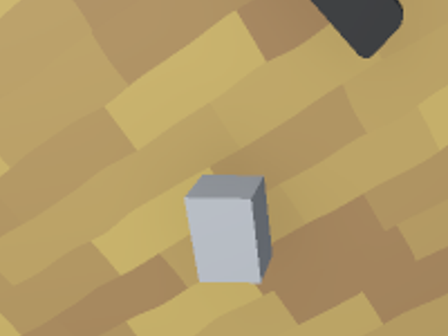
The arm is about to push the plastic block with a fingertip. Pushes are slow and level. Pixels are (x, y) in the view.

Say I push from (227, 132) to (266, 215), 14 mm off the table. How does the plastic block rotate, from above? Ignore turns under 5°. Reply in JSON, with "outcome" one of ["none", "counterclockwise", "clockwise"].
{"outcome": "clockwise"}
